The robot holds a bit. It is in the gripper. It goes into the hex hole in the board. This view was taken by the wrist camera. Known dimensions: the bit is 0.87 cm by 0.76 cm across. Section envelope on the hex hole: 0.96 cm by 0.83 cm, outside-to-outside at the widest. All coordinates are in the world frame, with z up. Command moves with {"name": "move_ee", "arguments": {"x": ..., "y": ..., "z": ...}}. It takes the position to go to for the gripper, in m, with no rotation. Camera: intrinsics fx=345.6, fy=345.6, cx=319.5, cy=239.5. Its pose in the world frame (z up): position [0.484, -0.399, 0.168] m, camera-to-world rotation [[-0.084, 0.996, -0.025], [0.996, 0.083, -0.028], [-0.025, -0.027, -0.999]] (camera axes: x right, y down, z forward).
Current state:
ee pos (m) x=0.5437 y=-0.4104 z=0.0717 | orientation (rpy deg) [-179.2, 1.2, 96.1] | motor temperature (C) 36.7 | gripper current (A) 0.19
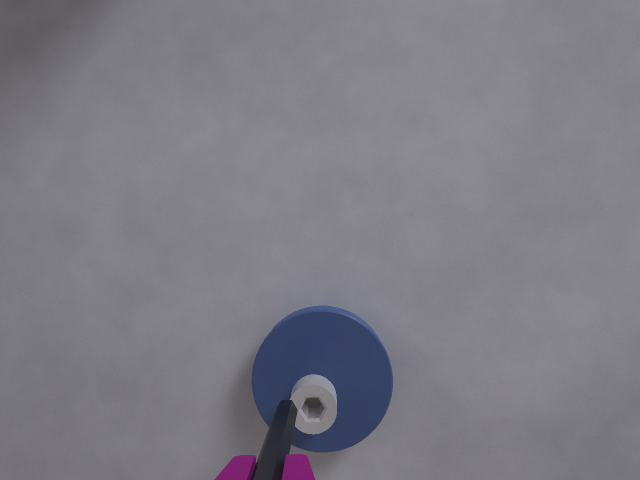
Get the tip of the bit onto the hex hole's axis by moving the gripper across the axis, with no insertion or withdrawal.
{"name": "move_ee", "arguments": {"x": 0.5461, "y": -0.4004, "z": 0.0717}}

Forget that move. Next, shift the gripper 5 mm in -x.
{"name": "move_ee", "arguments": {"x": 0.5387, "y": -0.4104, "z": 0.0717}}

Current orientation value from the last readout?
[-179.2, 1.2, 96.1]
